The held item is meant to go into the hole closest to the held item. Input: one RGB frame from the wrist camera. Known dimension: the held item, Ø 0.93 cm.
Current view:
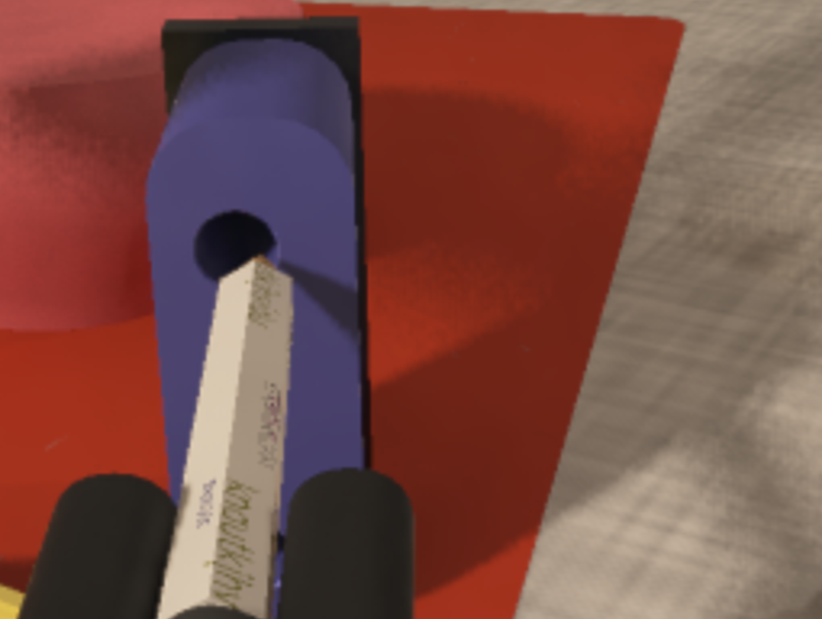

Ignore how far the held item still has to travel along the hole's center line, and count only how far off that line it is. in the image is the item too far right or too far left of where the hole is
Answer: too far right
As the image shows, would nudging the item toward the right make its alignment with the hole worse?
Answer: Yes
